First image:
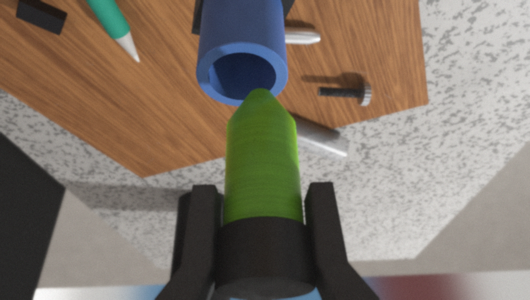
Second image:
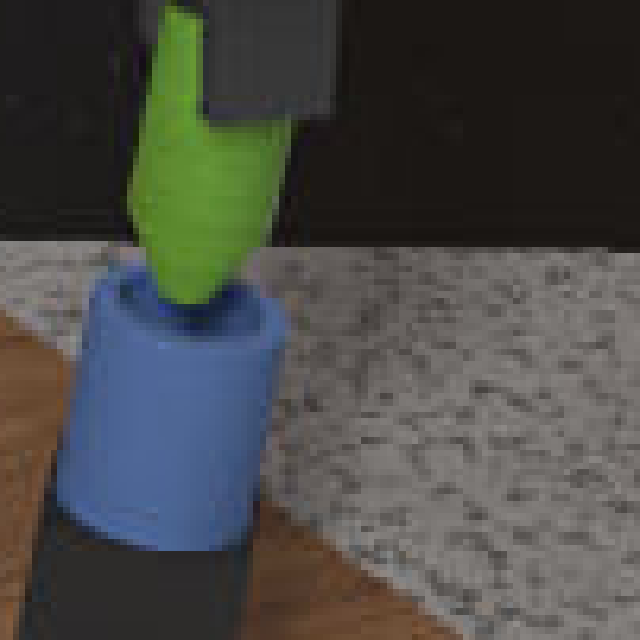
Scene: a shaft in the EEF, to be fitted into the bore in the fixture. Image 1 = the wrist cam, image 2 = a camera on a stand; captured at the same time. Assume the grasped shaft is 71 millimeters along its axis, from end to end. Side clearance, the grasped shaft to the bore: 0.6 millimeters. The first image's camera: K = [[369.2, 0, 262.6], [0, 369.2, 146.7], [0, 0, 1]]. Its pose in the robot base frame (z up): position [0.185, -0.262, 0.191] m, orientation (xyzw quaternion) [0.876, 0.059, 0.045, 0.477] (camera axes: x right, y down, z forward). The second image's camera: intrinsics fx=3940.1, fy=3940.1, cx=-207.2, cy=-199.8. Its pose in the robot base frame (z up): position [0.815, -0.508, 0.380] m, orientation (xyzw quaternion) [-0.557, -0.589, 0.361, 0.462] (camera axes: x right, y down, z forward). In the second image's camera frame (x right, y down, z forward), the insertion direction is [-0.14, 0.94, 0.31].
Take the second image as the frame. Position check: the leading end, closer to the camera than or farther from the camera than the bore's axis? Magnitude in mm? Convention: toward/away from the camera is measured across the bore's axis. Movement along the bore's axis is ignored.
7.9 mm closer
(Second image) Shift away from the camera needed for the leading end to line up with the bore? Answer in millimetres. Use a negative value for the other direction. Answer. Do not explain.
+7.9
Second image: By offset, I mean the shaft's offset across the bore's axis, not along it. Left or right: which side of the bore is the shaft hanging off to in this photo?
left
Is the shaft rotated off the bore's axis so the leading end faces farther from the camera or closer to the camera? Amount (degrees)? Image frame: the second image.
0 deg
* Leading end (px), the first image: [260, 96]
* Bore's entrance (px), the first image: [242, 78]
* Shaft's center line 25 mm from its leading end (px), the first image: [261, 151]
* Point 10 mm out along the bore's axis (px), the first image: [242, 98]
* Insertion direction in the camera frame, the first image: [-0.02, -0.84, 0.54]
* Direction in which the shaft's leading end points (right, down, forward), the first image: [-0.02, -0.84, 0.54]
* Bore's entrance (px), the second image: [190, 305]
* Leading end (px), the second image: [184, 292]
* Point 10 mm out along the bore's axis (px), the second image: [200, 253]
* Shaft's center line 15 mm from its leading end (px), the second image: [199, 214]
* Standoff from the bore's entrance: 5.7 mm
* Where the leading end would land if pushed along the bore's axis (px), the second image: [179, 322]
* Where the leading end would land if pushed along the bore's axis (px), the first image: [260, 85]
